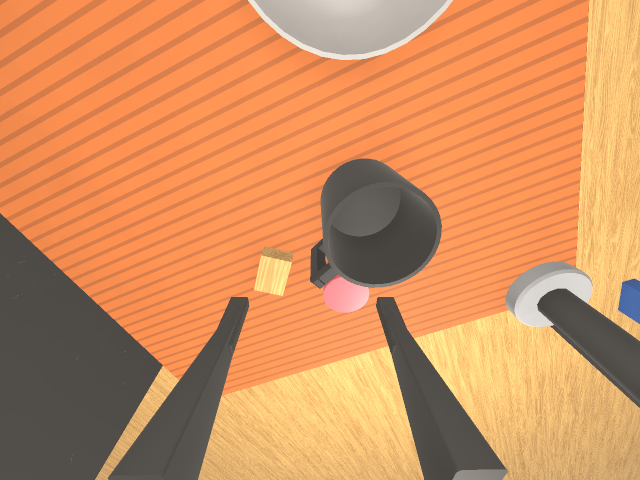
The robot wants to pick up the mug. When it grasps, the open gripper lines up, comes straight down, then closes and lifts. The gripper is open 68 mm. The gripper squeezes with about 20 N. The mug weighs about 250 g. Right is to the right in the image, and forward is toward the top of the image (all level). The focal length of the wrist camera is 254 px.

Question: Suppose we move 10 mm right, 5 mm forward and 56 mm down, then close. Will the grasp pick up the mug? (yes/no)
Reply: no

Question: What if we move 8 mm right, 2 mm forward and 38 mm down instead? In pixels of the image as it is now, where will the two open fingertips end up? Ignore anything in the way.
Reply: [273, 260] and [375, 260]

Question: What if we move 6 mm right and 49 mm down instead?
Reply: [273, 254] and [370, 255]
